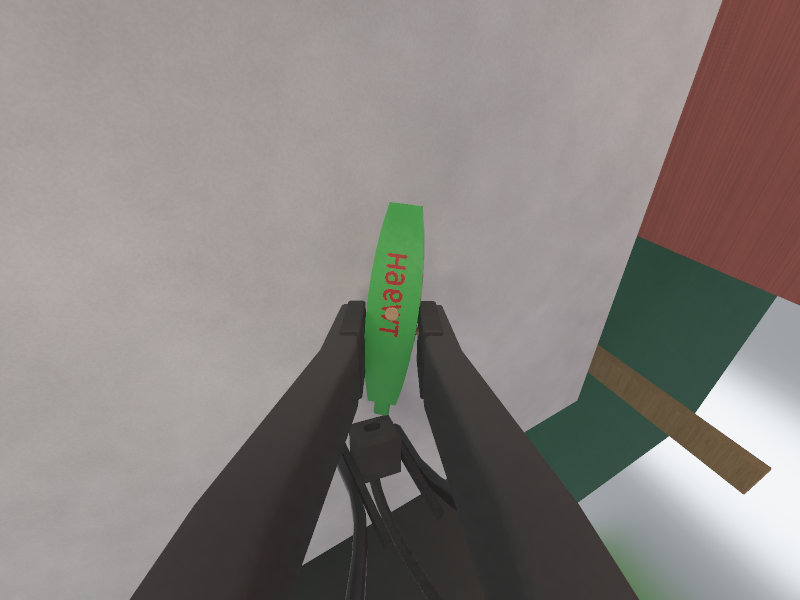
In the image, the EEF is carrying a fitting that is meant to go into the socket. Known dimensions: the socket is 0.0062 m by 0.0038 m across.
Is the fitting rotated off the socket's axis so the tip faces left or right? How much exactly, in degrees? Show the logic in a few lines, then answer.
Tip at [381, 412]
50 mm back along its center line: [397, 274]
If it were straight, that would be at [379, 279]
The difference has a component of 18.9 px right
At about 3.22 px/mm, that's 18.9 / 3.22 = 5.9 mm
Its back end leans asin(5.9 / 50) = 7° that way, so its tip points left
Answer: Left, 7°

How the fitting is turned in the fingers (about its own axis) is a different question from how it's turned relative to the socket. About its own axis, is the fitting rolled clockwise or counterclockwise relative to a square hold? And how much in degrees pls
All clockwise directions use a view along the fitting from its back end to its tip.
Clockwise, 8°

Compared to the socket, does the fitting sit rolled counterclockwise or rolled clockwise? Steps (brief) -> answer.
Across its tip, its midline runs from [373, 411] to [388, 413]
Matched to the socket, that would run from [373, 413] to [388, 411]
So it's rolled about 30° clockwise
Answer: Clockwise

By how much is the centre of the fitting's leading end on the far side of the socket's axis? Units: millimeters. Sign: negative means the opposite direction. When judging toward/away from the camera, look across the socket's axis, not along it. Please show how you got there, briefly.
Tip at [381, 412], socket at [371, 426]
Gap along the axis ≈ 6.0 mm
Pushed straight in, it lands at [381, 425]
Its miss has a component of 0.7 px farther from the camera
Scale that way ≈ 1.95 px/mm
Offset = 0.7 / 1.95 = 0.4 mm
Answer: 0.4

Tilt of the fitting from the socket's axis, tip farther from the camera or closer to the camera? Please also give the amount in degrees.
Closer, 8°

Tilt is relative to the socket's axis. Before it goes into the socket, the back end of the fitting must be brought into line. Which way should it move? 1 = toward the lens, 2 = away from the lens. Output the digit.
1

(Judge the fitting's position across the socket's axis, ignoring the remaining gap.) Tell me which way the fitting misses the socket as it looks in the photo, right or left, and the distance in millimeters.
Right, 3.4 millimeters

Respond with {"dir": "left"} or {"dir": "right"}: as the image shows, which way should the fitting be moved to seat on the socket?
{"dir": "left"}
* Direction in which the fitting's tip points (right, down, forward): [-0.12, 0.96, 0.26]
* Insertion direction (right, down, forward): [-0.01, 0.92, 0.39]
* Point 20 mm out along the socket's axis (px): [370, 380]
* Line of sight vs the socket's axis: 48°
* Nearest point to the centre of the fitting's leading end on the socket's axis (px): [371, 413]
